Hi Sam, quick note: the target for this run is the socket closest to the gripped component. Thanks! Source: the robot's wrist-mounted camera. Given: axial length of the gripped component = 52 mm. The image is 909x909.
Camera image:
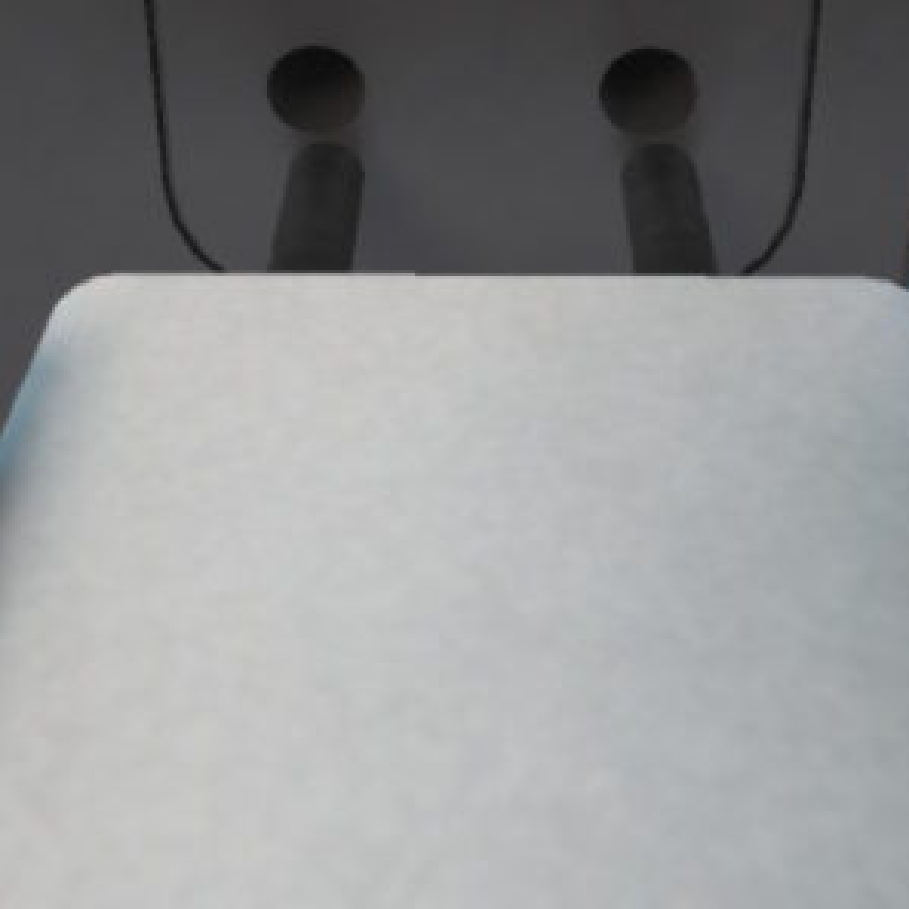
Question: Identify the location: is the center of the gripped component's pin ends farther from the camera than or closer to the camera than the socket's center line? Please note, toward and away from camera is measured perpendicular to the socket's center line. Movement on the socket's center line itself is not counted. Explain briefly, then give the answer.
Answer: Tip at (492, 171), socket at (482, 91)
Gap along the axis ≈ 1.4 mm
Pushed straight in, it lands at (492, 158)
Its miss has a component of 66.7 px farther from the camera
Scale that way ≈ 15.1 px/mm
Offset = 66.7 / 15.1 = 4.4 mm
Final answer: Farther
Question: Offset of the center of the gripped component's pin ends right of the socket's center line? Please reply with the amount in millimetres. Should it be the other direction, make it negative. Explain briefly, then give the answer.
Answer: Tip at (492, 171), socket at (482, 91)
Gap along the axis ≈ 1.4 mm
Pushed straight in, it lands at (492, 158)
Its miss has a component of 11.0 px right
Scale that way ≈ 17.31 px/mm
Offset = 11.0 / 17.31 = 0.6 mm
Final answer: 0.6
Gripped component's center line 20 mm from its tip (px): (491, 397)
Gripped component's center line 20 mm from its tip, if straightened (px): (491, 397)
